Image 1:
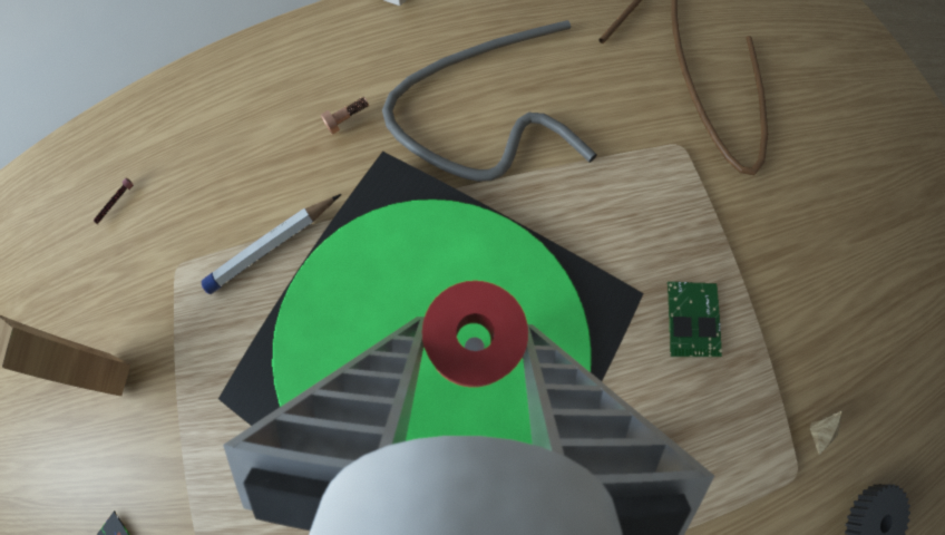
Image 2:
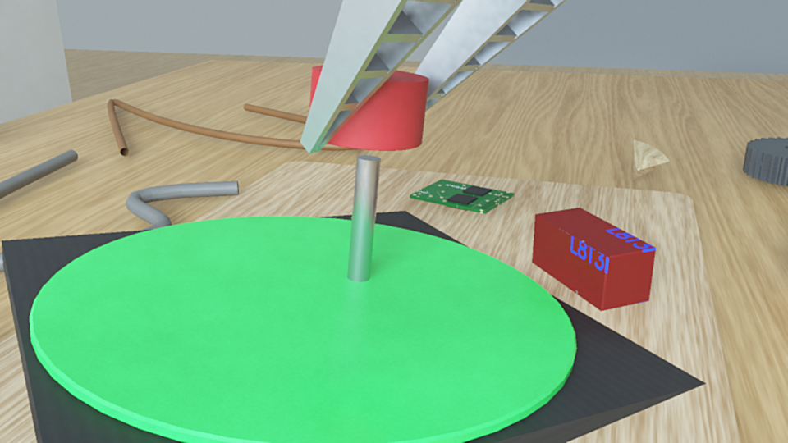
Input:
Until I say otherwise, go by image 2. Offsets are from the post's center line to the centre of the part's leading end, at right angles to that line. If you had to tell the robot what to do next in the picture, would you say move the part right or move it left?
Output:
I'd say move it right.

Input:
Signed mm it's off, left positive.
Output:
2 mm
